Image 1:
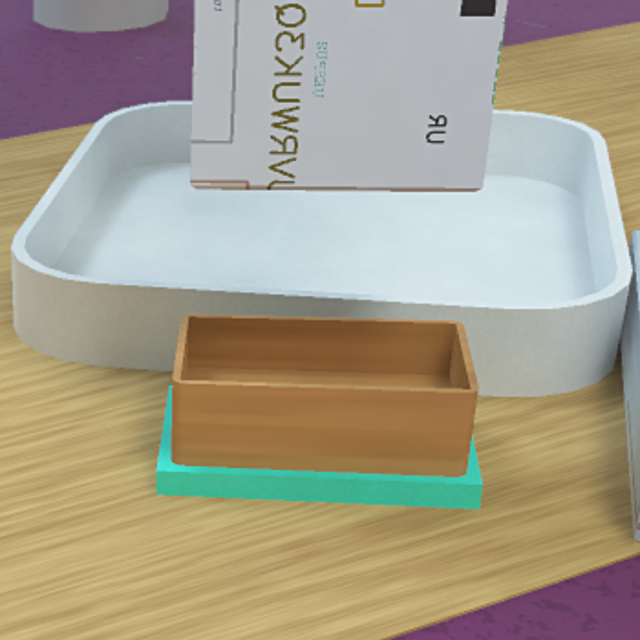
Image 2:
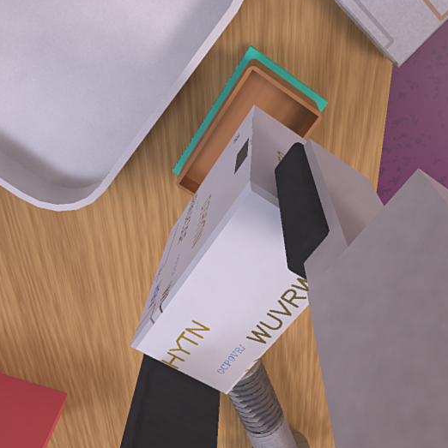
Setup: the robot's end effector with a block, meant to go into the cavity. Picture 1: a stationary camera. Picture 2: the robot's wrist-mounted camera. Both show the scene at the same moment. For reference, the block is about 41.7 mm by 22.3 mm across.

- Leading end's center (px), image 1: (331, 168)
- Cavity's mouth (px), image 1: (321, 350)
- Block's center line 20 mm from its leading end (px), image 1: (342, 34)
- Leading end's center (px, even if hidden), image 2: (245, 191)
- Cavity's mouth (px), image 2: (246, 151)
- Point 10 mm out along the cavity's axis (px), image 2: (245, 161)
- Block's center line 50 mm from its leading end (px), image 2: (237, 294)
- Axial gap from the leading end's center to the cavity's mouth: 31 mm
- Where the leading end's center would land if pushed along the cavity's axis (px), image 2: (247, 155)
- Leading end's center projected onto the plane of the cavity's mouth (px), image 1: (317, 353)
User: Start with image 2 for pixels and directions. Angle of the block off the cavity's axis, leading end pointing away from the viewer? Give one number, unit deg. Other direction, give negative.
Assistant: 0
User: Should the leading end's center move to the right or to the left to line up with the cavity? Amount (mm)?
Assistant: Left, 1 mm
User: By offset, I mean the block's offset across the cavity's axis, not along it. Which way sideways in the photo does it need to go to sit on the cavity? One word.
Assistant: left
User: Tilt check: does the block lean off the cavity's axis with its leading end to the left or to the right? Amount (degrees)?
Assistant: 0°
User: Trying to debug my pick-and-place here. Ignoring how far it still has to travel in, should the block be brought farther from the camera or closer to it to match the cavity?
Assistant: Closer
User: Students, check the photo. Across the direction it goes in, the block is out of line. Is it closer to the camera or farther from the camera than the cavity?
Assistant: Farther
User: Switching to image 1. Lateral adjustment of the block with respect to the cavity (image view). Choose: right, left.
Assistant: Right
